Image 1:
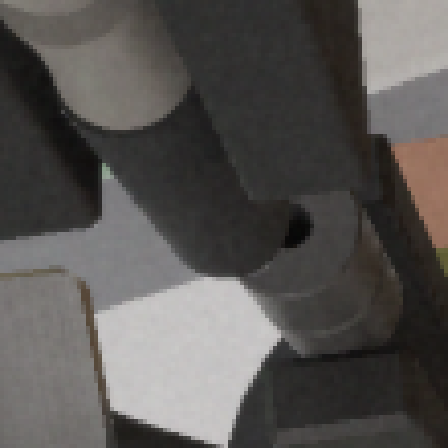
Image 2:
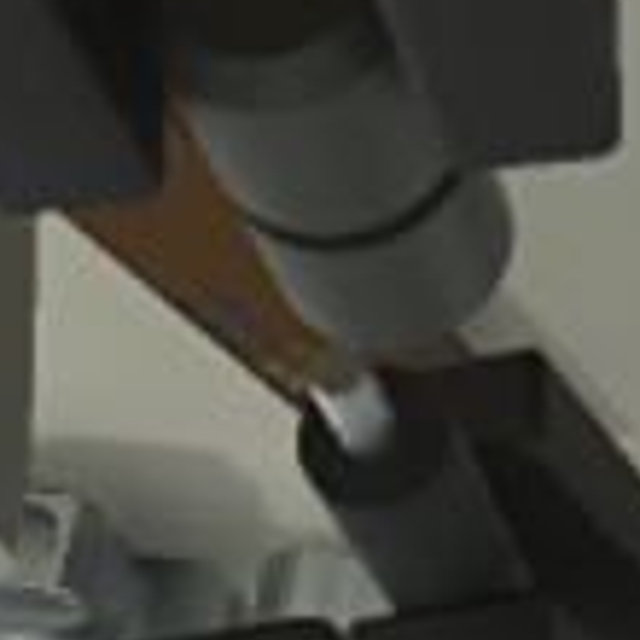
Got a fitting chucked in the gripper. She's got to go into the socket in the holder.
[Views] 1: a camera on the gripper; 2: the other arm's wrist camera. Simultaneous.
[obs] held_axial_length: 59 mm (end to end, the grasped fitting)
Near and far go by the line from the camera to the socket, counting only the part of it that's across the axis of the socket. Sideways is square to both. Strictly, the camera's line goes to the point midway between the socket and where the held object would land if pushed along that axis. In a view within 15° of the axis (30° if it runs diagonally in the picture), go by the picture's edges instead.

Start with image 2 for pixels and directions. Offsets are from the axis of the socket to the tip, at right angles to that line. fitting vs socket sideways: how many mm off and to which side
6 mm, left
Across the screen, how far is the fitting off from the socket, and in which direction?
6 mm to the left
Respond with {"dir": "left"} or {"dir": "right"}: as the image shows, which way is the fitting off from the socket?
{"dir": "left"}
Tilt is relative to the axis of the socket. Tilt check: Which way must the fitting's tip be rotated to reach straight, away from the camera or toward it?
The tip must be rotated 2° away from the camera.
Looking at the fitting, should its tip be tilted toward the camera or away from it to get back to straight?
away
